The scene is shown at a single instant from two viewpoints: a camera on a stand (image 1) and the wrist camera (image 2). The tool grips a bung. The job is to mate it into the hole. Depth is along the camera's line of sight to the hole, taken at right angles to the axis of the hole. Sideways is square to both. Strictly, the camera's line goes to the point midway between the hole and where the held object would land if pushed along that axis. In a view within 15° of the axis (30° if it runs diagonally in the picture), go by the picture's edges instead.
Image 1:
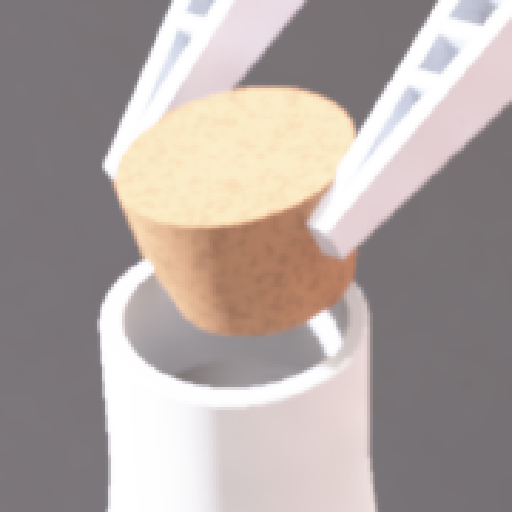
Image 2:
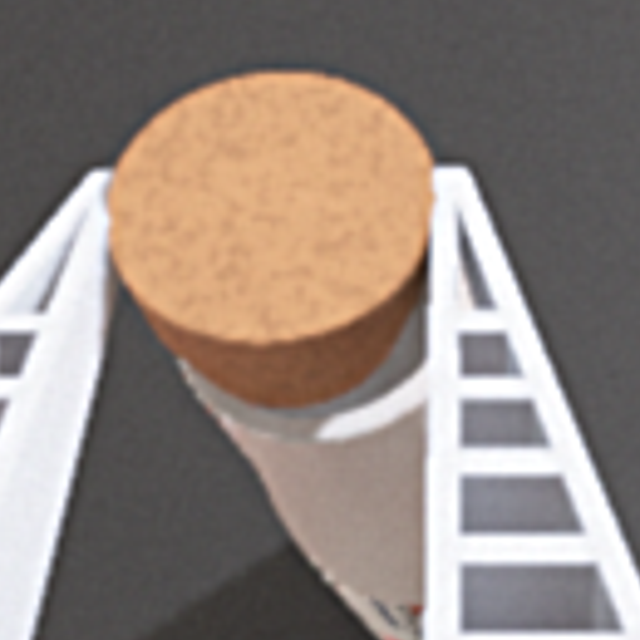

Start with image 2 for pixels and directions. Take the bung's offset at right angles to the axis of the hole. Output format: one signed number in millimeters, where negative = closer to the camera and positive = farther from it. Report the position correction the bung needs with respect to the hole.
2.9

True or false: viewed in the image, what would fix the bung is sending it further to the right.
True

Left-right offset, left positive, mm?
4.3 mm

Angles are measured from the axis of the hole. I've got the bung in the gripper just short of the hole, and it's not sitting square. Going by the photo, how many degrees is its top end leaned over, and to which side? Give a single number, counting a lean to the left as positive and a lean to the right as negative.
-11°

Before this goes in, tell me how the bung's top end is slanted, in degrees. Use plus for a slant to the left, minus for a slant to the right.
-11°

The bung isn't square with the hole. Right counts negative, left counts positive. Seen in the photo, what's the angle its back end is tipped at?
-11°
